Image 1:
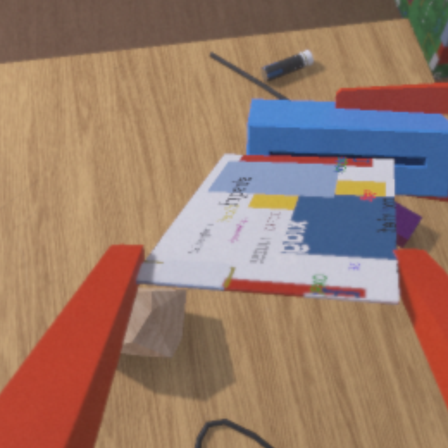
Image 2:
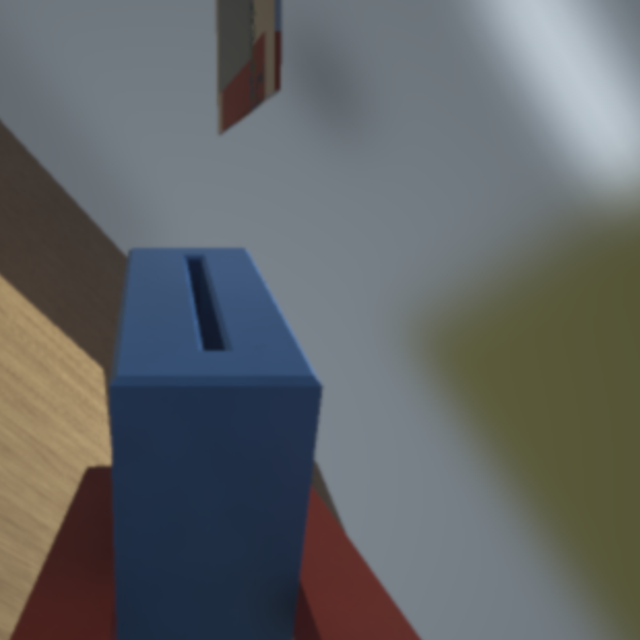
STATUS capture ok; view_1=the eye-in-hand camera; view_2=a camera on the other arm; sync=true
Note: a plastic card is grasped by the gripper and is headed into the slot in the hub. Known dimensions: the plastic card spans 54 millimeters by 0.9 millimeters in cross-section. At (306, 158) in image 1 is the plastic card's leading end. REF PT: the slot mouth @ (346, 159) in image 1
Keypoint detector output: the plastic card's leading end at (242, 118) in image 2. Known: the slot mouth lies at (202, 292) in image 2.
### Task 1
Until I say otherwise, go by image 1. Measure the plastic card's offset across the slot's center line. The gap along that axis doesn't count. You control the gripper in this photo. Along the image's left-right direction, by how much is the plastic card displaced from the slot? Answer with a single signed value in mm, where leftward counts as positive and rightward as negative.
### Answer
+12.9 mm

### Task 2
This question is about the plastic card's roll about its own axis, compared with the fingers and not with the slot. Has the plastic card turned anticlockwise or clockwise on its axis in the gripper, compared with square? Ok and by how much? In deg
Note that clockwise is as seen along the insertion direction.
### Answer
anticlockwise, 3.0°

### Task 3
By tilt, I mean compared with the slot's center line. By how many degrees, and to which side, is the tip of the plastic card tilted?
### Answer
9.2° to the right

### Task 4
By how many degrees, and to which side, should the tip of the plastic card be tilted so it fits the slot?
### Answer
9.2° to the left

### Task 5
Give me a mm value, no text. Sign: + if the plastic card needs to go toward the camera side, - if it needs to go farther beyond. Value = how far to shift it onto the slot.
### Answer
-12.0

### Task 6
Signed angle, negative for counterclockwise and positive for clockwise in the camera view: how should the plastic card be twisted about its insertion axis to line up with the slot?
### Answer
3.1°
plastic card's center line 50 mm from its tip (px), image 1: (284, 220)
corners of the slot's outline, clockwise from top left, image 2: (186, 255), (201, 255), (226, 349), (204, 349)
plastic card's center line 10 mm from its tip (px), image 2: (242, 49)
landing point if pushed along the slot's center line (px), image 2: (234, 269)
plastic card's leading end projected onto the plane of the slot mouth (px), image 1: (303, 139)

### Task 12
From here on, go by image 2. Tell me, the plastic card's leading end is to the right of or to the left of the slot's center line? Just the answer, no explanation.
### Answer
right

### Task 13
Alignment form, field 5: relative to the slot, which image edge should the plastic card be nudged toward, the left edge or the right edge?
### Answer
Left edge
